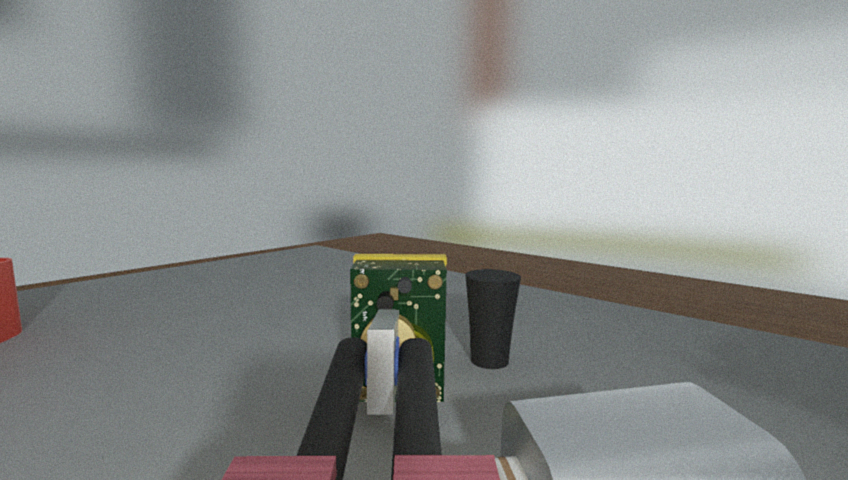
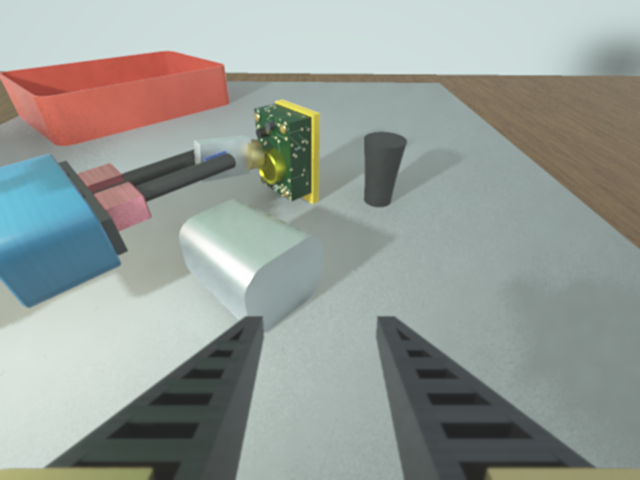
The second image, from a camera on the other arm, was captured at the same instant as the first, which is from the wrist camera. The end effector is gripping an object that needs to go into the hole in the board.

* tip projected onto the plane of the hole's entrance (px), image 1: (390, 334)

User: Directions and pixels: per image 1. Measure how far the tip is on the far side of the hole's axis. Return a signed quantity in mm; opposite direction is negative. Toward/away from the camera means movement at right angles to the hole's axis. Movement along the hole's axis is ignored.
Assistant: -10.9

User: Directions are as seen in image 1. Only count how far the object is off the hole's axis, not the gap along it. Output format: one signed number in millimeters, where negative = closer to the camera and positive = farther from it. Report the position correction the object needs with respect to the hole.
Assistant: 10.9
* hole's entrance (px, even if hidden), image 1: (403, 358)

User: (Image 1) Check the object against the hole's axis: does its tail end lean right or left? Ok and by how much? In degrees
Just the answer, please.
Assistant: 1° left

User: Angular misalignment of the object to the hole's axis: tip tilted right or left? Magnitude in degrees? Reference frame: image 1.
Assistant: 1° right

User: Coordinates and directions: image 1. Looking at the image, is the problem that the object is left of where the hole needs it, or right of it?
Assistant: It's left of it.

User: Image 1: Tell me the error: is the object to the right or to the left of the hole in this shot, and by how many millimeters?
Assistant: To the left, 6.9 millimeters
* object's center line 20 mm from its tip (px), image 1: (386, 349)
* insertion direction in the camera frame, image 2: [0.74, -0.40, 0.54]
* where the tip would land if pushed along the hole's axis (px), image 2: (260, 152)
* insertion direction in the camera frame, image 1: [-0.02, -0.16, 0.99]
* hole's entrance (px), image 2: (266, 167)
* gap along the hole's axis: 4.1 mm
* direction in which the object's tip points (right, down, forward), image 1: [-0.01, -0.01, 1.00]
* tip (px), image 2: (256, 153)
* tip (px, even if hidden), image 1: (389, 338)

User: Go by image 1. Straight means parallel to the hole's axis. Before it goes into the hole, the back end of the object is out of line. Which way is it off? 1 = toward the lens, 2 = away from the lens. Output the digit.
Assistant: 1
